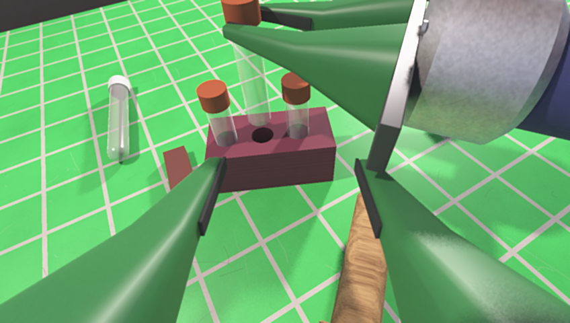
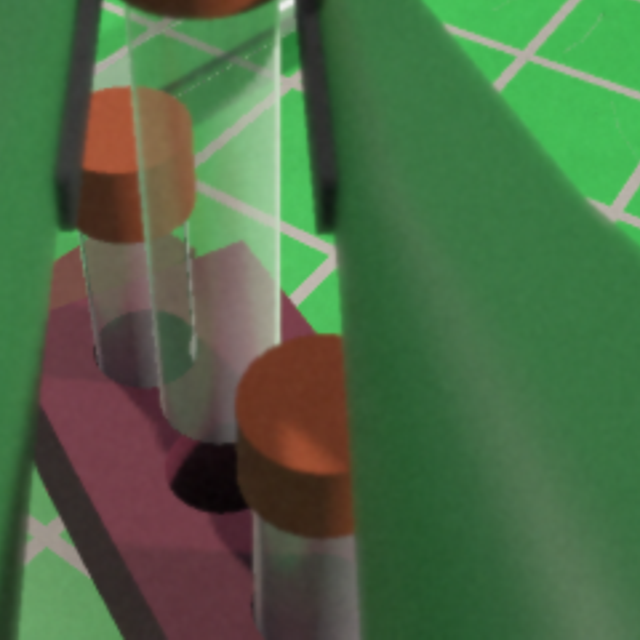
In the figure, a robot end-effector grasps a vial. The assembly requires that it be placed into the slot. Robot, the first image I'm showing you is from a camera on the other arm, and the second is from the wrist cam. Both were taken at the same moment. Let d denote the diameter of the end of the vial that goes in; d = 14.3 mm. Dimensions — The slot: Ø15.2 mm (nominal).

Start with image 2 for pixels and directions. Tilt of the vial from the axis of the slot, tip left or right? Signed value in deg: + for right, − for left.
0
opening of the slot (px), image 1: (262, 135)
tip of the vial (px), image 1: (259, 119)
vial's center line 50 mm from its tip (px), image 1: (247, 45)
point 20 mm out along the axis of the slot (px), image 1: (258, 112)
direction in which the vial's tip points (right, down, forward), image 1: [0.06, 0.66, 0.75]
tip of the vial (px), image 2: (219, 402)
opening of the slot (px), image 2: (222, 466)
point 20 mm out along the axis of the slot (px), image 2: (217, 371)
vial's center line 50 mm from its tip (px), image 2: (205, 74)
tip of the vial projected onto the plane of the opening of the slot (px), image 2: (223, 466)
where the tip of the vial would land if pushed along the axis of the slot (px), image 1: (262, 134)
